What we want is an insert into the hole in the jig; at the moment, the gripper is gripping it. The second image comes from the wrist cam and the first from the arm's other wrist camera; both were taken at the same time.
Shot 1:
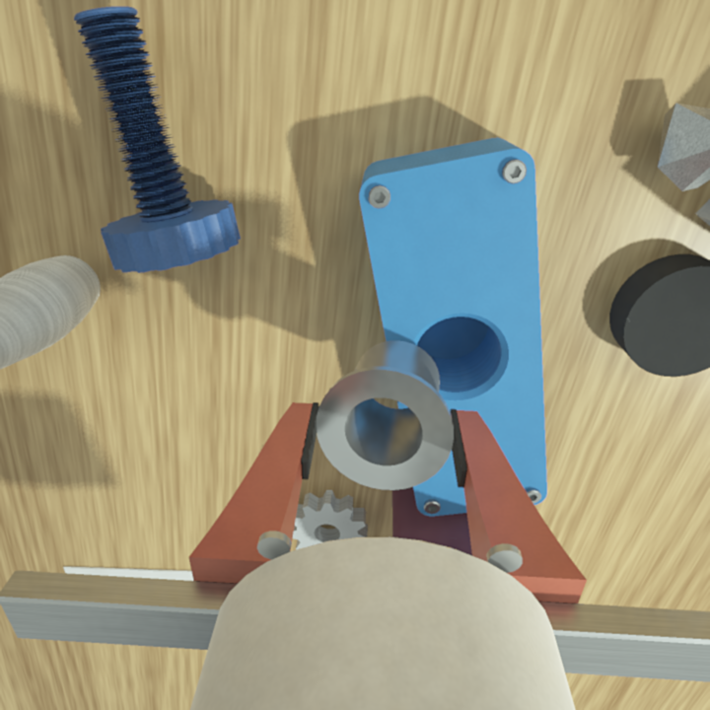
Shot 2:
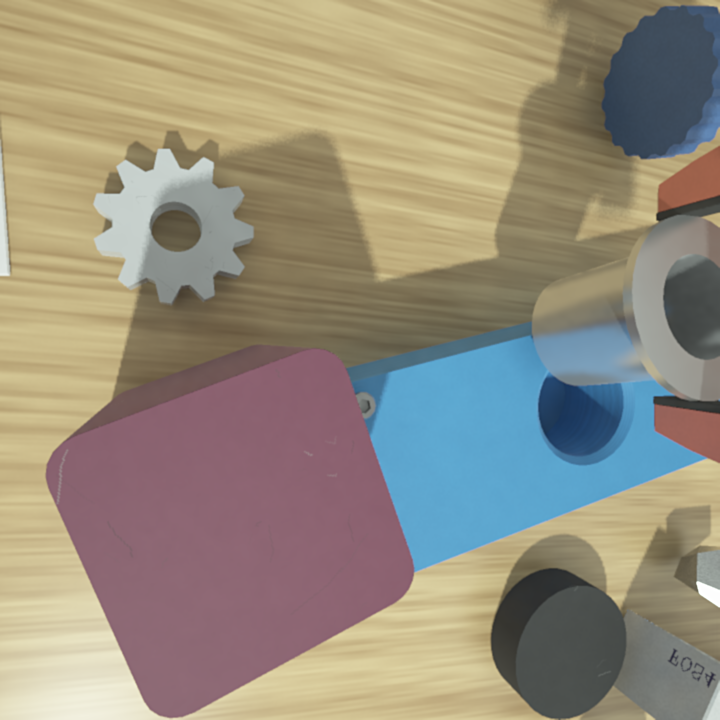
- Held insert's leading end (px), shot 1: [396, 380]
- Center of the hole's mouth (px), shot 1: [458, 358]
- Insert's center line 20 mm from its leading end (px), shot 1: [388, 410]
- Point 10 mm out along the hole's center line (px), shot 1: [462, 374]
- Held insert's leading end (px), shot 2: [575, 331]
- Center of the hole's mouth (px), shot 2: [587, 405]
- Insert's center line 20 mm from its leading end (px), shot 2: [647, 317]
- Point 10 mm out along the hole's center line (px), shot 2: [617, 410]
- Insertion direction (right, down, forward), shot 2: [-0.31, -0.04, 0.95]
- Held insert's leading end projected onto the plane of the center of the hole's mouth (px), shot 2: [566, 331]
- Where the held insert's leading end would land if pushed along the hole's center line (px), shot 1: [396, 374]

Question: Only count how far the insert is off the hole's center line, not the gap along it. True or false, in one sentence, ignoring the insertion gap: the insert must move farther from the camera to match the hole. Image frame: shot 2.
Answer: True, it must move farther from the camera.

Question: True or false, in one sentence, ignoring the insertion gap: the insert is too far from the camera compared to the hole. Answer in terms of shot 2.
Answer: False, it is not too far from the camera.

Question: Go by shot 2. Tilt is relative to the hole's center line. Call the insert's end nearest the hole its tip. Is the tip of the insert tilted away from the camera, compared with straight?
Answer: No

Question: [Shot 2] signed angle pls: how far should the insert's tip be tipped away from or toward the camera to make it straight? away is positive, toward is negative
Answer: +4°

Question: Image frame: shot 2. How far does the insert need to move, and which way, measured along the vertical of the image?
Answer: 18.2 mm toward the bottom

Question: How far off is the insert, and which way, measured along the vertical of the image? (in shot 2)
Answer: 18.2 mm toward the top

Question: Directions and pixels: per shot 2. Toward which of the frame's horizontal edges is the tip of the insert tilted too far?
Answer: Toward the bottom edge

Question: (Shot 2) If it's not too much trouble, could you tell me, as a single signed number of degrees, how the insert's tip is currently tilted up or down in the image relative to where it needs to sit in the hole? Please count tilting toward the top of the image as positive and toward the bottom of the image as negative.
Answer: -8°
